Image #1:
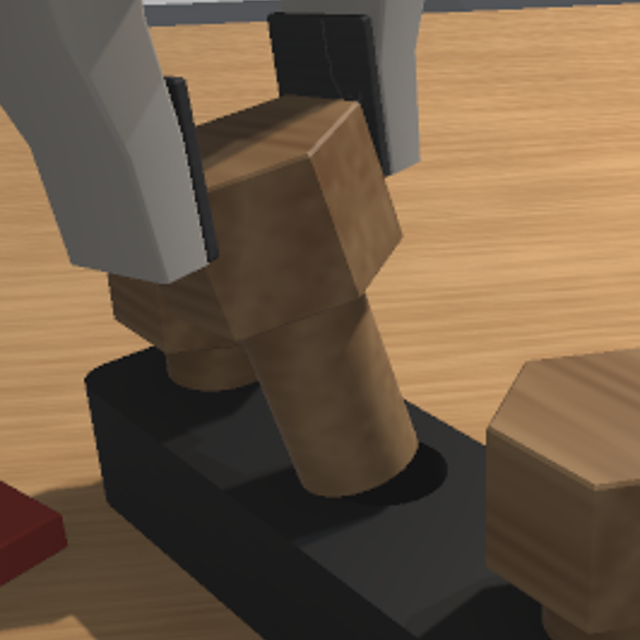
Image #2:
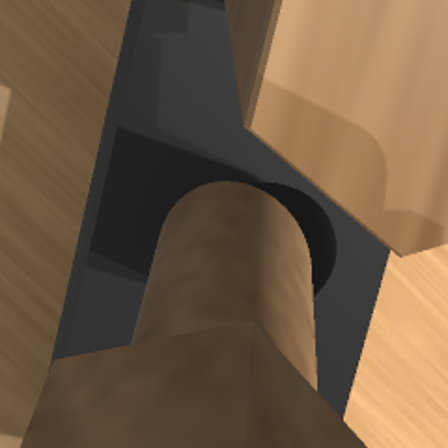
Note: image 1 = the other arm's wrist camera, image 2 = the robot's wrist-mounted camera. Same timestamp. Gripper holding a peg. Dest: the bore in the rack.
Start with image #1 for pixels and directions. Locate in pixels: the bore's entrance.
(386, 470)
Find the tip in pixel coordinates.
(358, 458)
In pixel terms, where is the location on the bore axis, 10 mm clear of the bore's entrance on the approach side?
(384, 421)
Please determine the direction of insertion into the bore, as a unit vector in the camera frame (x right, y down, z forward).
[0.02, 0.87, 0.49]
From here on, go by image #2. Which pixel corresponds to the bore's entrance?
(262, 250)
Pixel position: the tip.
(233, 262)
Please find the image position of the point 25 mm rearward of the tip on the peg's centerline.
(216, 427)
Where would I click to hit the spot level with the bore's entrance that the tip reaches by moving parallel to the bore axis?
(230, 235)
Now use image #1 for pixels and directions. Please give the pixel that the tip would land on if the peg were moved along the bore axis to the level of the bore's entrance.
(359, 478)
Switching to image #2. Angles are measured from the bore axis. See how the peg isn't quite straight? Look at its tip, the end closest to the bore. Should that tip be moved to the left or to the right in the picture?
Left
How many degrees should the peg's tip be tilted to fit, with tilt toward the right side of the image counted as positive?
-8°
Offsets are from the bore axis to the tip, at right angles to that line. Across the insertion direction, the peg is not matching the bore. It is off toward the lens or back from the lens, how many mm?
Toward the lens, 2.9 mm.
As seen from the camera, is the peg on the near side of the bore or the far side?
near
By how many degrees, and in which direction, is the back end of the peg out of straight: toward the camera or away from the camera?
13°, toward the camera
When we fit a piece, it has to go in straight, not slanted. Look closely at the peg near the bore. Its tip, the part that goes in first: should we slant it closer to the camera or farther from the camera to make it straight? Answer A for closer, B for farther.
A
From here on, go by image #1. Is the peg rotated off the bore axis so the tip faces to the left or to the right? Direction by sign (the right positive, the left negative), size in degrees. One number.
15
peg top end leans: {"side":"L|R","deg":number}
{"side":"L","deg":15}
